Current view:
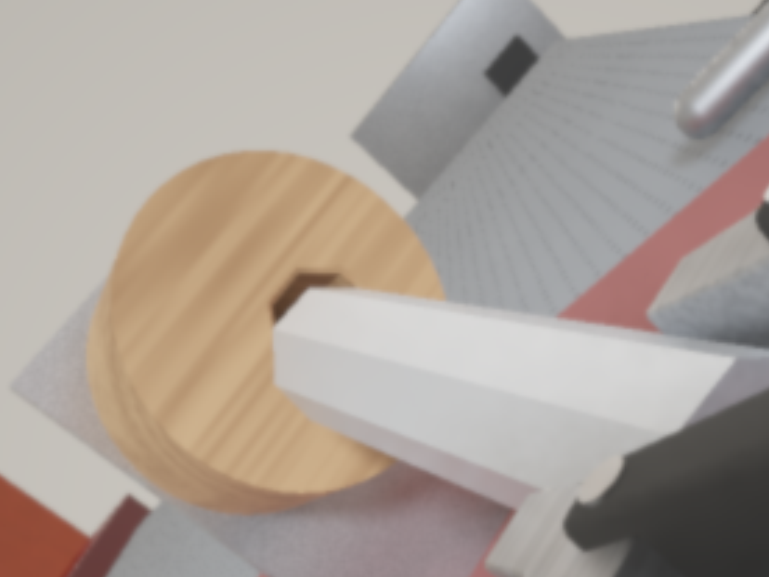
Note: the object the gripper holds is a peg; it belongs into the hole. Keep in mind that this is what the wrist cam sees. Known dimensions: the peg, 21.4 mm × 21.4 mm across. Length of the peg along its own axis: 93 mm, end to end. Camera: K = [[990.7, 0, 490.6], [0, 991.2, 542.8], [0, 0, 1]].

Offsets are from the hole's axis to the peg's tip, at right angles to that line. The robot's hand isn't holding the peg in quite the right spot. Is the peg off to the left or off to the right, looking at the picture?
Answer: It's off to the left.

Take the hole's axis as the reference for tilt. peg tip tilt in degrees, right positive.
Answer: -6

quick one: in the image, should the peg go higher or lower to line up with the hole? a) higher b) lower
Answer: a

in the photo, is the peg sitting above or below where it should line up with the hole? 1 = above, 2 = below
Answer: 2

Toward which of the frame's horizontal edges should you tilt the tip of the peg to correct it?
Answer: Toward the bottom edge

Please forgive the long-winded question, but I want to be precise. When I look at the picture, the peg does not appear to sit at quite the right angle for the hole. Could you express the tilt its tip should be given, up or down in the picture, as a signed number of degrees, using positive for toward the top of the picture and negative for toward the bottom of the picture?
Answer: -20°

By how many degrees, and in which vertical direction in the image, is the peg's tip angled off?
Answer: 20° up
